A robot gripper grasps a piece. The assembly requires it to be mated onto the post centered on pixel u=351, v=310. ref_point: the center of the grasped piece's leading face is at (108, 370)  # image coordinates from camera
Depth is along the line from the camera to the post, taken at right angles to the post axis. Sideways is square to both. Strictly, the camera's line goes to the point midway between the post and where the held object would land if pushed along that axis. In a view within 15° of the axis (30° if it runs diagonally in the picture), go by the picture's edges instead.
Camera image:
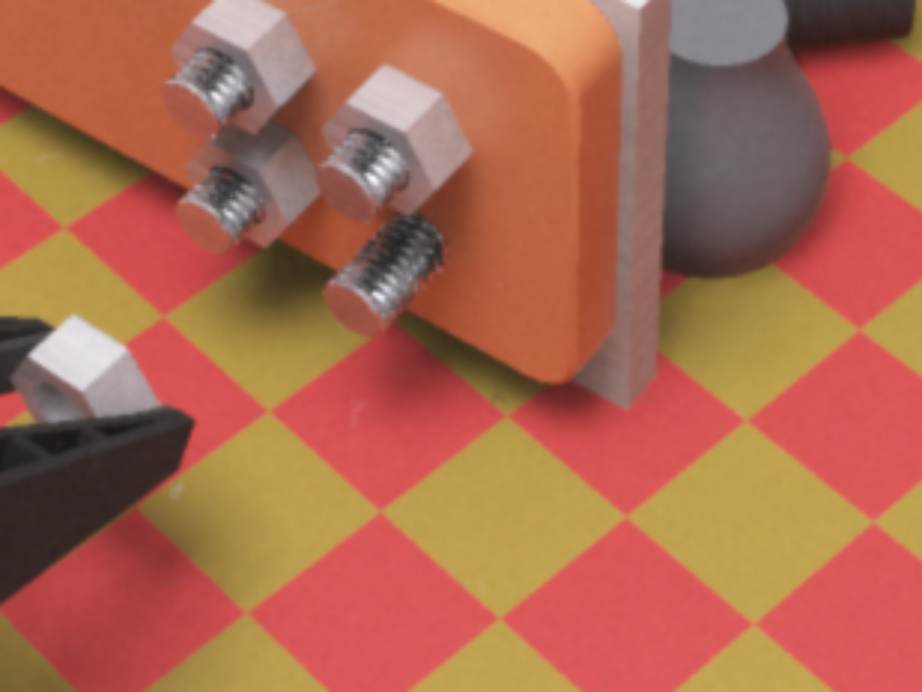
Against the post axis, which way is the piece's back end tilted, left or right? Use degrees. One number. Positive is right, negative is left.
-2

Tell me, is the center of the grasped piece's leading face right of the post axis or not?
No

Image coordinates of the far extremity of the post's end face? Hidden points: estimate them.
(338, 322)

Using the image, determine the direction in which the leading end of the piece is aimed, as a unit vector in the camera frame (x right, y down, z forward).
[0.61, -0.55, 0.57]

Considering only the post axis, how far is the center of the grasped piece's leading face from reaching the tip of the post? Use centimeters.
3.03 cm

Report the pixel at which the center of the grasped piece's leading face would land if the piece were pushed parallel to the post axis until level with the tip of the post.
(257, 223)

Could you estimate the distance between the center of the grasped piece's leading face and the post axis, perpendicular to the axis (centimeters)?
1.70 cm
